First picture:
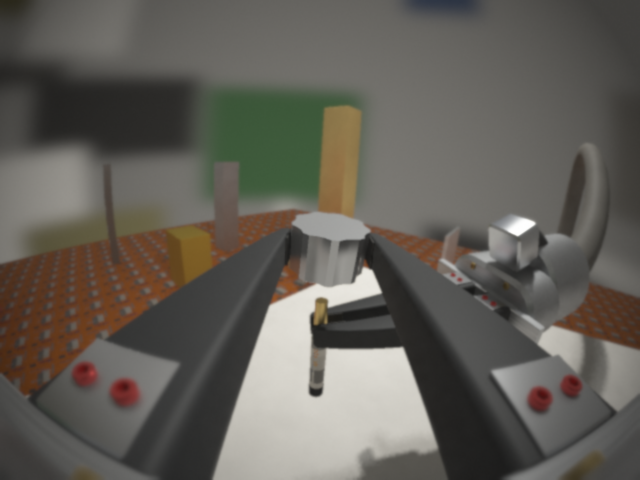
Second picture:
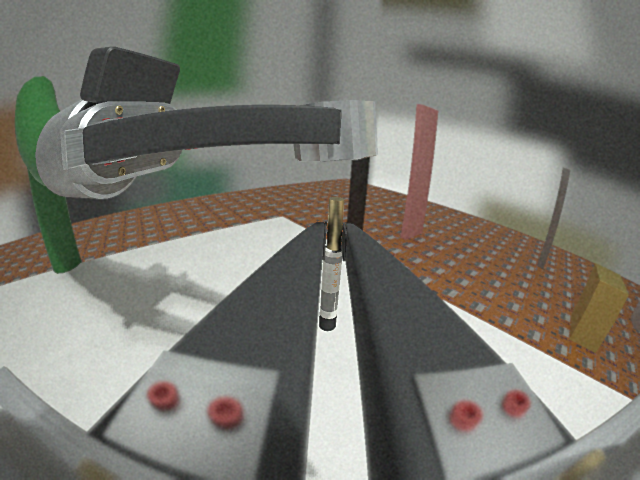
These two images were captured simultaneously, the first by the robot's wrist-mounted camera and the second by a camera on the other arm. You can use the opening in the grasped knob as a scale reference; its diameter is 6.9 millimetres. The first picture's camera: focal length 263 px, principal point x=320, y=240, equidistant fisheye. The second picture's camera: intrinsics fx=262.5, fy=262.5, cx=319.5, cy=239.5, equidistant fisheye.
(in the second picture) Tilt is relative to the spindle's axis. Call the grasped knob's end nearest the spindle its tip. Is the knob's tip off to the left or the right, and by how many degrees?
The right, 8°

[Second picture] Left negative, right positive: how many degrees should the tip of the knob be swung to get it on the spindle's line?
-8°

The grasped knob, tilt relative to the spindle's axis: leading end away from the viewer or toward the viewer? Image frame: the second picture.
Away

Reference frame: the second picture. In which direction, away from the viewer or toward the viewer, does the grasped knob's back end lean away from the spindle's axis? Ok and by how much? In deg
Toward, 3 deg
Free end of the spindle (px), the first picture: x=321, y=300
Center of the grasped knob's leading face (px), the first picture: x=325, y=267
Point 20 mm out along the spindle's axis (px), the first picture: x=324, y=263
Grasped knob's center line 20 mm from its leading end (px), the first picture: x=331, y=227
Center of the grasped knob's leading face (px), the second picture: x=336, y=155
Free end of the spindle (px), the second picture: x=336, y=198
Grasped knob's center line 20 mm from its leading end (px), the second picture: x=332, y=107
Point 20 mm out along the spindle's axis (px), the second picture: x=339, y=152
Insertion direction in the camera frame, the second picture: [-0.05, 0.92, 0.38]
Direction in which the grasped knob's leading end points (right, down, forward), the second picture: [0.09, 0.90, 0.42]
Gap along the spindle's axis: 18.6 mm
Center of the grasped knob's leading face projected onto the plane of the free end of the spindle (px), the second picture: x=333, y=198
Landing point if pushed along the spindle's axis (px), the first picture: x=323, y=301

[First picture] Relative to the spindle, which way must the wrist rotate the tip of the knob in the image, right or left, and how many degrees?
Right, 4 degrees

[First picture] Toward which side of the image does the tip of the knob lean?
Left
